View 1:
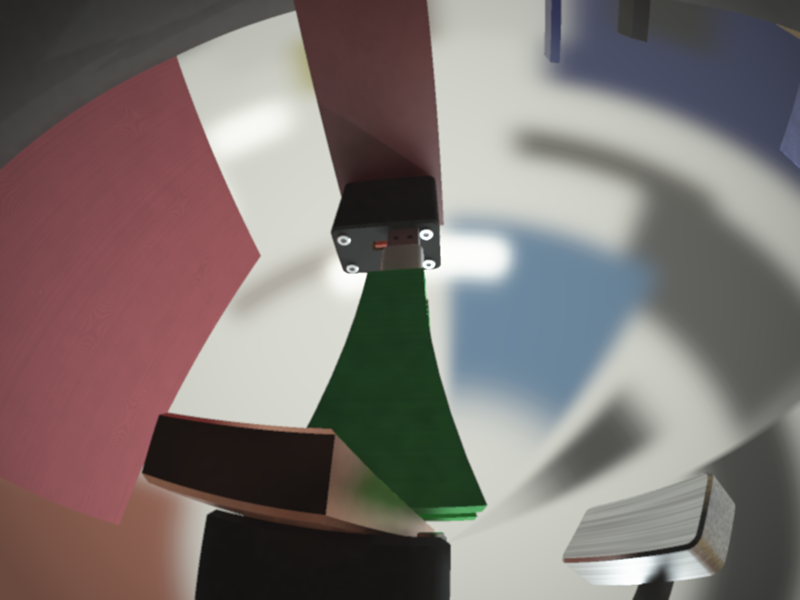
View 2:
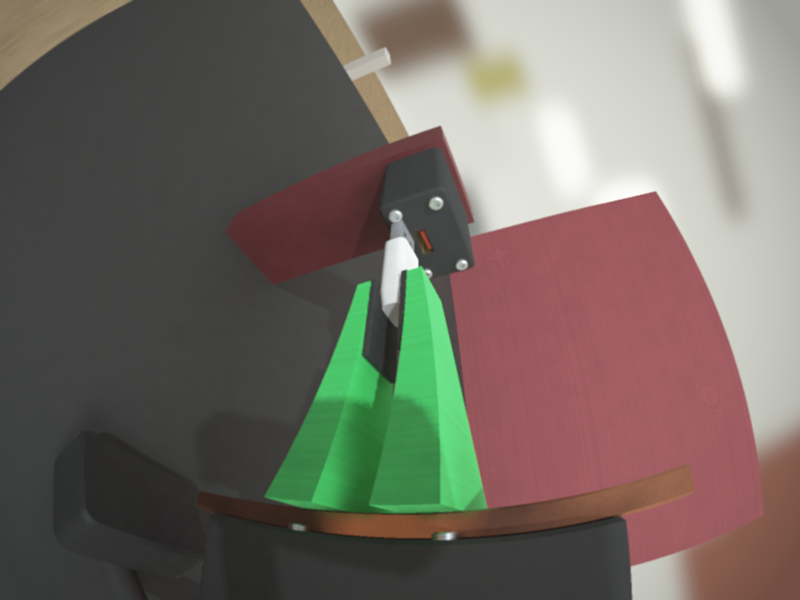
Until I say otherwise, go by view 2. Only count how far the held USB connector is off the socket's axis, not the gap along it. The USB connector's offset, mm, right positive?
-8.5 mm
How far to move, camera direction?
5.0 mm away from the camera.
